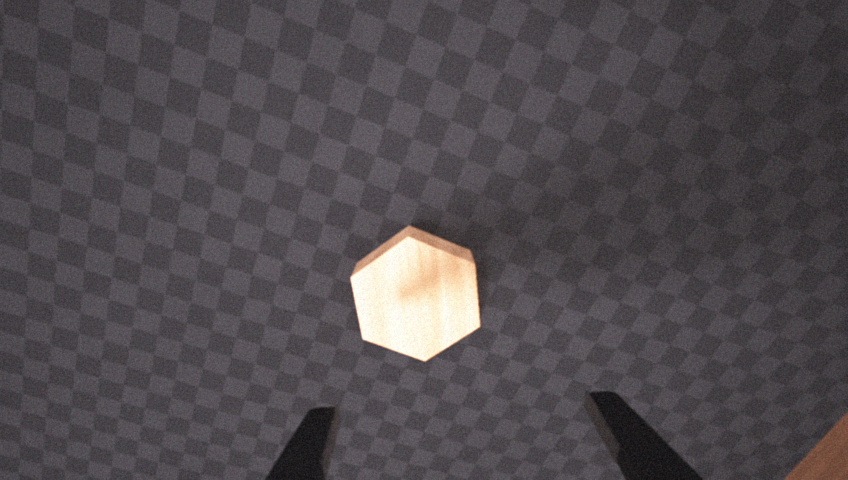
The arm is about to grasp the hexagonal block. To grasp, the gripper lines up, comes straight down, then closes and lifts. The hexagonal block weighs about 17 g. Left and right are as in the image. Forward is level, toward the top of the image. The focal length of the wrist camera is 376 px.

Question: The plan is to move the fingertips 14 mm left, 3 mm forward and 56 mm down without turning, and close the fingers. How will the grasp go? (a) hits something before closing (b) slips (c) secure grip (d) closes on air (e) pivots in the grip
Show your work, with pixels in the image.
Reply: Open fingertips: (333, 304) and (496, 295)
Their height above the table: 7 mm
Way in: clear.
The fingers overlap it by 7 mm from their tips.
Width at the pads: 47 mm
Once gripped, the pads press on it head-on.
Weight: about 17 g
Center of mass: (417, 294), 3 mm horizontally from the middle of where it's gripped
The pads can hold that.
Answer: c

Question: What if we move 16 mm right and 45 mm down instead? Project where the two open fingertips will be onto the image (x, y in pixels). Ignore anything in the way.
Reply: (404, 324) and (577, 313)

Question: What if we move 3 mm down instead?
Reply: (342, 403) and (579, 390)
